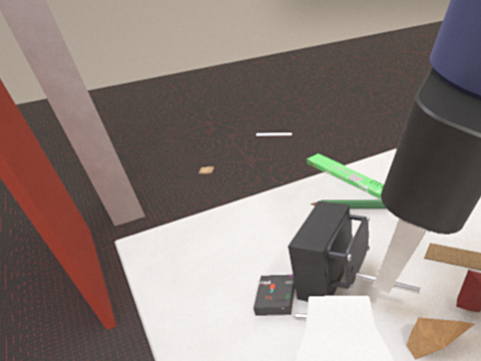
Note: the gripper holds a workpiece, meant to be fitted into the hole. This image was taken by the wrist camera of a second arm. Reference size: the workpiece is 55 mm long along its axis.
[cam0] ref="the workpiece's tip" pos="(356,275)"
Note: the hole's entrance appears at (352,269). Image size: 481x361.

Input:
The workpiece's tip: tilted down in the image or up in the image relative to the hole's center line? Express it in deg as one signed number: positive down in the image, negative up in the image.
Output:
-3
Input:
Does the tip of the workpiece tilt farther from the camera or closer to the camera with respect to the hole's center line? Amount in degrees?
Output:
2° closer
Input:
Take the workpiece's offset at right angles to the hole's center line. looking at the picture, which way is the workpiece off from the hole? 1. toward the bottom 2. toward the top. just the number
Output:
1
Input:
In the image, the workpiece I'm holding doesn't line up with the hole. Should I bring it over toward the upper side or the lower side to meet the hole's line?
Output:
upper
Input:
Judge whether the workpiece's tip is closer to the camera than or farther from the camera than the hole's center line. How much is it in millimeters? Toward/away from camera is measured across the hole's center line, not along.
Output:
Unclear from this view: probably between 7.0 mm closer and 8.0 mm farther. A closer look or another angle would help.
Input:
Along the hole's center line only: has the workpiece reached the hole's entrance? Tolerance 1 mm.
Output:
no
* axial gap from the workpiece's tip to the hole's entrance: 3.5 mm
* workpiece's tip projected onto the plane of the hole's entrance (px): (352,274)
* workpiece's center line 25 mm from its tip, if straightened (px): (384,280)
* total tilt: 4°
